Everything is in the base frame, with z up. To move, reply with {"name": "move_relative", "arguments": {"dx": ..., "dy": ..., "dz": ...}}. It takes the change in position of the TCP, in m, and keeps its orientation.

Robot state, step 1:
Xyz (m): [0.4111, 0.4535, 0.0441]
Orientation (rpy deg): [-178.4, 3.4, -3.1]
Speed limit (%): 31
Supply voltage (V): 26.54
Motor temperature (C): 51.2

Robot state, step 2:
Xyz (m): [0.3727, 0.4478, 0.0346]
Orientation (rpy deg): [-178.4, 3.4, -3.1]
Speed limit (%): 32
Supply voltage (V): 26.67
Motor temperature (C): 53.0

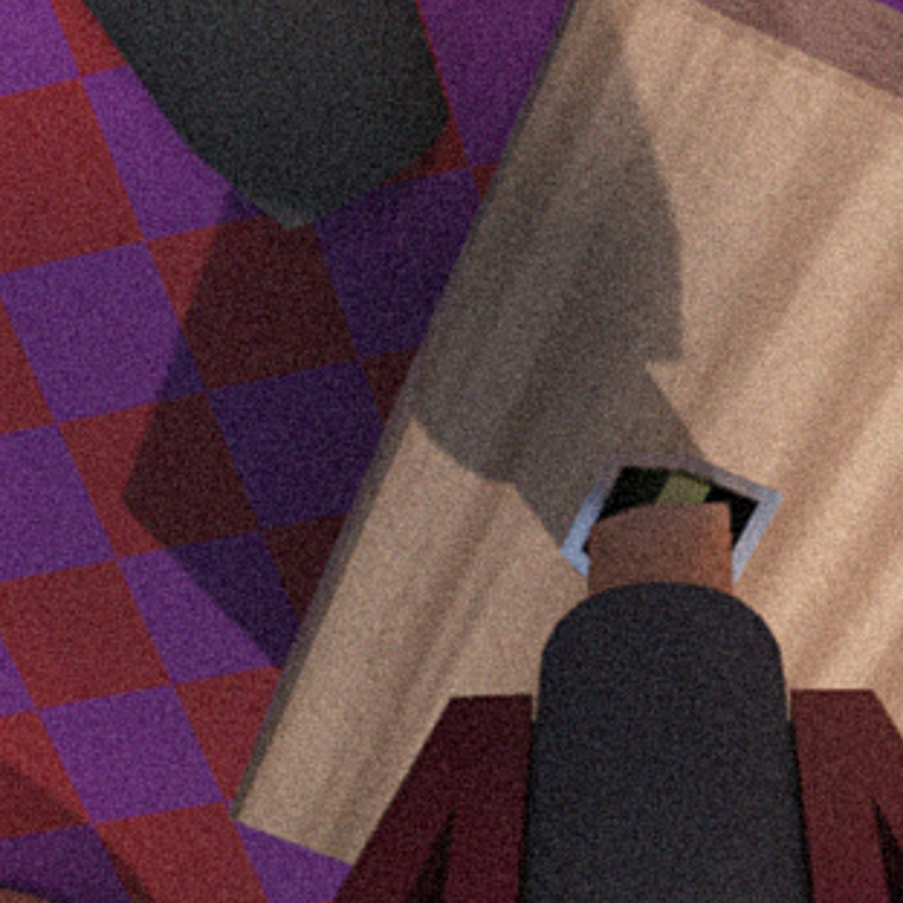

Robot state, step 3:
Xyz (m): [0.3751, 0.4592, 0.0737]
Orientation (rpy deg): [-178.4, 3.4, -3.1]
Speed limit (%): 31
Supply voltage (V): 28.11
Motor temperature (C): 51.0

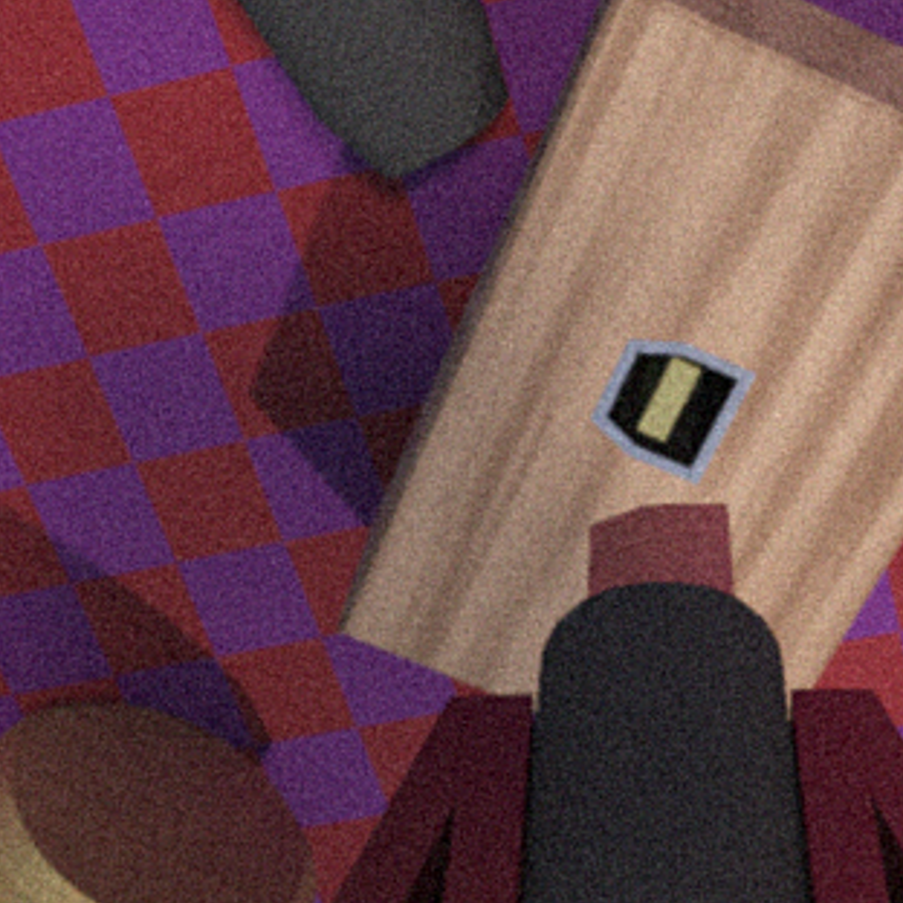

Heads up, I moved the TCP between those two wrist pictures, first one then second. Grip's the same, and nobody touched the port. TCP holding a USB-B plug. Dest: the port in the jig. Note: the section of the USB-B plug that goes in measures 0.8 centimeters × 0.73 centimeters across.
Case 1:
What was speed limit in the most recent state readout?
31%
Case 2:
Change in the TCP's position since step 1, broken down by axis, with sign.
[-0.0360, 0.0057, 0.0296]
